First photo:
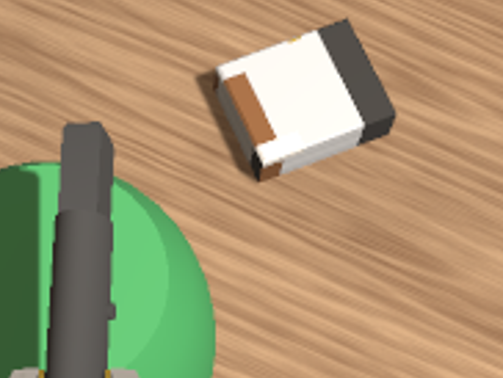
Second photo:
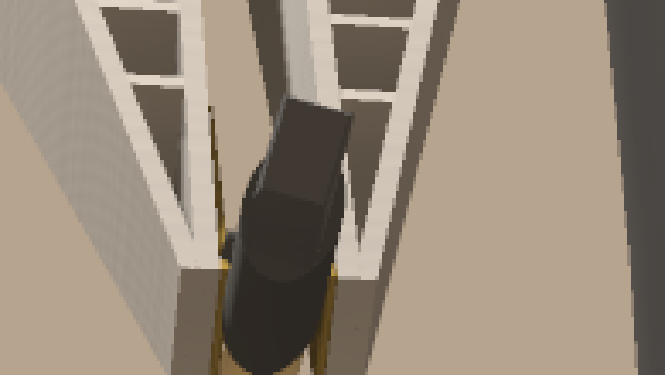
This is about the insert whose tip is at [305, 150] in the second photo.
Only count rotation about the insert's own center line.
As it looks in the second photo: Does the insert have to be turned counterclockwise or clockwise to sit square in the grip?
Counterclockwise

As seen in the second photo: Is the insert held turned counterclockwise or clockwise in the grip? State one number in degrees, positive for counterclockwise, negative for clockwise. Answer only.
-14

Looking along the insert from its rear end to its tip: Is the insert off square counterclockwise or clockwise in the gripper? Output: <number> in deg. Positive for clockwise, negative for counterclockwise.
-14
